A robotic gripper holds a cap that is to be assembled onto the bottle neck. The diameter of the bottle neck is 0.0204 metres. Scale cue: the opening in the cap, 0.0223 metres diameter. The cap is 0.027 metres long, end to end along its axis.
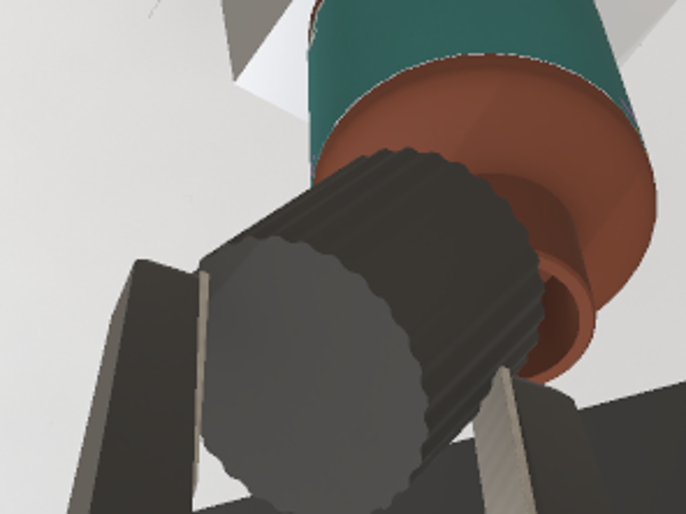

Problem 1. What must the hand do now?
Swing the cap's back end 27 deg right and 20 deg to the far side, pivoting on its leading end. Move the cap 7.6 mm right and 14.1 mm to the far side. Then slide it straight on.

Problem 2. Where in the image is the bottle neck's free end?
(502, 323)

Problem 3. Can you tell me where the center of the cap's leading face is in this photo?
(422, 272)

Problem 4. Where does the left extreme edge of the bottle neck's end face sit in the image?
(414, 333)

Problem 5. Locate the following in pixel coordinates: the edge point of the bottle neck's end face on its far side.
(512, 391)

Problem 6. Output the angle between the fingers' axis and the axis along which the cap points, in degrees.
33 deg

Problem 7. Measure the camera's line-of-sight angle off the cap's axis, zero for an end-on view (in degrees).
34 deg

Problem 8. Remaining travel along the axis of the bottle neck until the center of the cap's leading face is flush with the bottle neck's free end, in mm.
7.4 mm

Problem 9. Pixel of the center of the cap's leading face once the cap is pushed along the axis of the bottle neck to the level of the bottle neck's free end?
(416, 227)

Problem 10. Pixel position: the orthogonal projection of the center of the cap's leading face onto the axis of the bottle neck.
(511, 370)

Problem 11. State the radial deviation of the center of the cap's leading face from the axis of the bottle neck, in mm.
16.0 mm
